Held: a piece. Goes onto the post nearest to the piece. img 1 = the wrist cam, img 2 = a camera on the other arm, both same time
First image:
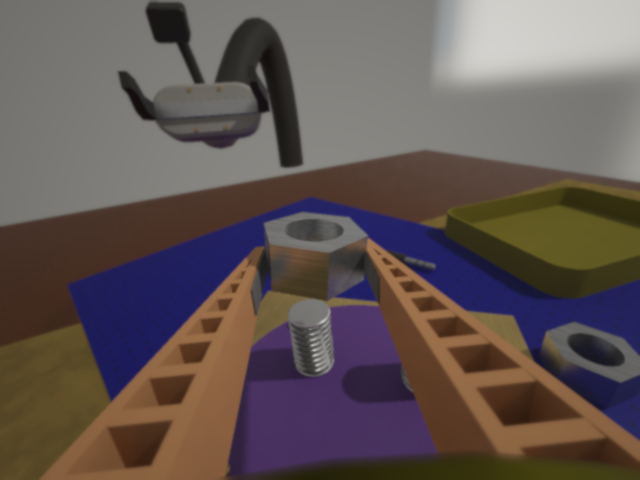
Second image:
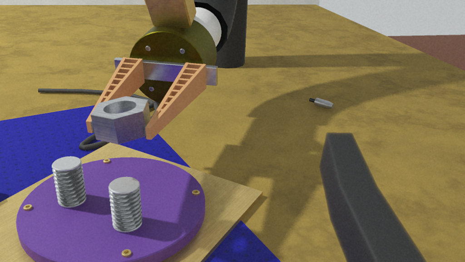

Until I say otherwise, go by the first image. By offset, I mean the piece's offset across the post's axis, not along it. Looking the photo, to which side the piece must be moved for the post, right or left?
Left

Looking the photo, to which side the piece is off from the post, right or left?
Right

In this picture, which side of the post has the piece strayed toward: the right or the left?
It has strayed toward the right.

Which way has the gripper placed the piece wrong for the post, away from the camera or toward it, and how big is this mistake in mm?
Toward the camera, 18.5 mm.

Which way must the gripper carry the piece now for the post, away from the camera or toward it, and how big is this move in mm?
Away from the camera, 18.5 mm.

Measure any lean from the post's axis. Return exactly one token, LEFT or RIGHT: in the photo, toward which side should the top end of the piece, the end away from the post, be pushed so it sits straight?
LEFT

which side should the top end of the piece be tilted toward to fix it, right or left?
left
